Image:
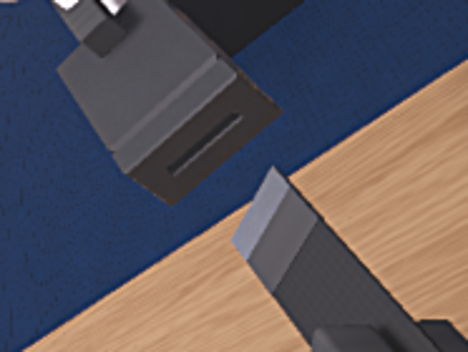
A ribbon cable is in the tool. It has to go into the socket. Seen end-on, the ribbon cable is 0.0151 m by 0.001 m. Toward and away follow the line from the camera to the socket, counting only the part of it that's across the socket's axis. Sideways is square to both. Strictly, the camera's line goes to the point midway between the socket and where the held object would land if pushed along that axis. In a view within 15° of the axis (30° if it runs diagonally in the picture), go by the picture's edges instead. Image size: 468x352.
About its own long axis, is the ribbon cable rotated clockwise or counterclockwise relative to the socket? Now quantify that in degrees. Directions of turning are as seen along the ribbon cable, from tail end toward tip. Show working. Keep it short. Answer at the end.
Across its tip, its midline runs from (233, 240) to (275, 166)
Matched to the socket, that would run from (216, 234) to (292, 173)
So it's rolled about 25° counterclockwise
Final answer: Counterclockwise, 25°
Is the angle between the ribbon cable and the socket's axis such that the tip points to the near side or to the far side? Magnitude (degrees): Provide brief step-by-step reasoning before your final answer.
If it were straight, the ribbon cable would be seen about 52° from end-on
It's seen about 53° from end-on
Its tail end leans 53 - 52 = 1° to the far side, so its tip points to the near side
Final answer: Near side, 1°
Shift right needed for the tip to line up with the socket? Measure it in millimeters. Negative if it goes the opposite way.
0.0
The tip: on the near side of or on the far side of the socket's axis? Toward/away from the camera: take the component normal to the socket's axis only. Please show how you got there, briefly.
Tip at (253, 204), socket at (203, 143)
Gap along the axis ≈ 21.8 mm
Pushed straight in, it lands at (178, 113)
Its miss has a component of 39.7 px to the near side
Scale that way ≈ 4.35 px/mm
Offset = 39.7 / 4.35 = 9.1 mm
Final answer: Near side
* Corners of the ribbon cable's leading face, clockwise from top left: (272, 166), (278, 167), (235, 241), (230, 240)
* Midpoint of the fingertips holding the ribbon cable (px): (374, 345)
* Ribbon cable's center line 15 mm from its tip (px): (322, 289)
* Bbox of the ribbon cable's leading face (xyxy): [230, 166, 278, 241]
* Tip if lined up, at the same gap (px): (281, 238)
